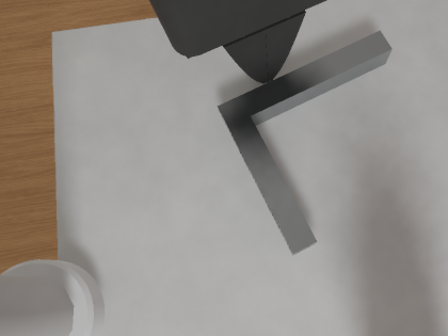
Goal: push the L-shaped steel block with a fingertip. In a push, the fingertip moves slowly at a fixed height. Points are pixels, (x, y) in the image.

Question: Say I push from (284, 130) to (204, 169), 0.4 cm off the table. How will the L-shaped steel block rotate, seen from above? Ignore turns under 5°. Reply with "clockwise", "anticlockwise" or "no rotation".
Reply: no rotation

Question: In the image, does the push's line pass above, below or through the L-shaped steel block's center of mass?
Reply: Through it

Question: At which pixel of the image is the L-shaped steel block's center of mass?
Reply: (291, 125)

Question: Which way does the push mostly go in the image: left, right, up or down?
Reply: left
